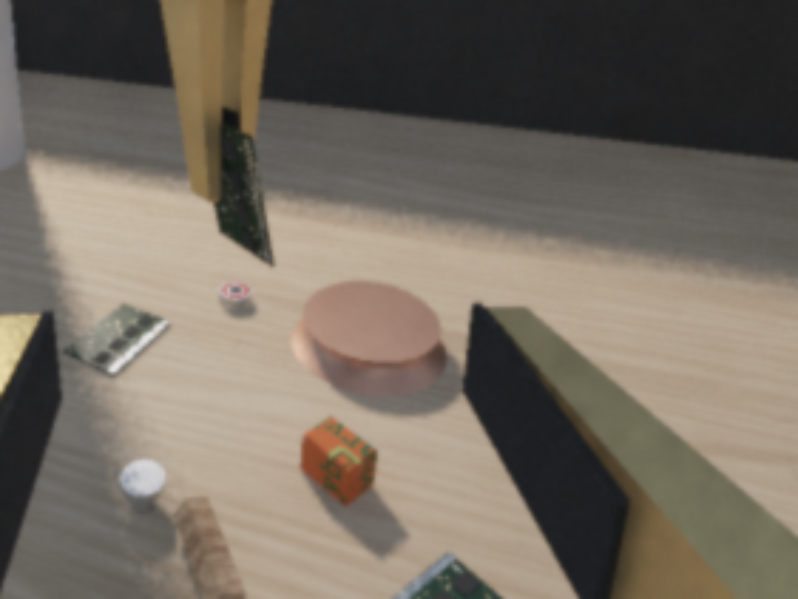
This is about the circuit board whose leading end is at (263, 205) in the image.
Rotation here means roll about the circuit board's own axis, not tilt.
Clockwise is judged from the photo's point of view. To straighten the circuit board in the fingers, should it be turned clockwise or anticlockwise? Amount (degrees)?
11° clockwise
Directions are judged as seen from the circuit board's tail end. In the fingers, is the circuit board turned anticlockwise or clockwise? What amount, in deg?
11° clockwise
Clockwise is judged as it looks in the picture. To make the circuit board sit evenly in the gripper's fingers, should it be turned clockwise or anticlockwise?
clockwise
